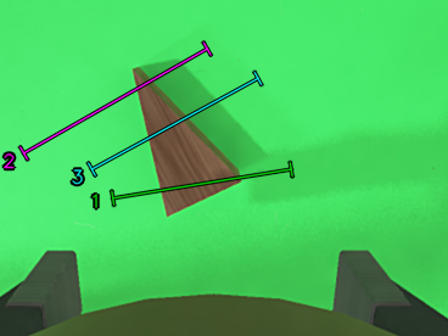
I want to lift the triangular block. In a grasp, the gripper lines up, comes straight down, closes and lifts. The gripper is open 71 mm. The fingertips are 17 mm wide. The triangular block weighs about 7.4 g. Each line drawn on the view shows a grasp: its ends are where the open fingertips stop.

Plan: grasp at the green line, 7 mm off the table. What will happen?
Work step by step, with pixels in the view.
Open fingertips: (112, 198) and (291, 169)
Way in: clear.
The fingers overlap it by 8 mm from their tips.
Width at the pads: 30 mm
Once gripped, the pads press on it head-on.
Weight: about 7.4 g
Center of mass: (182, 153), 14 mm horizontally from the middle of where it's gripped
The pads can hold that.
Answer: It's held firmly, and lifts cleanly.
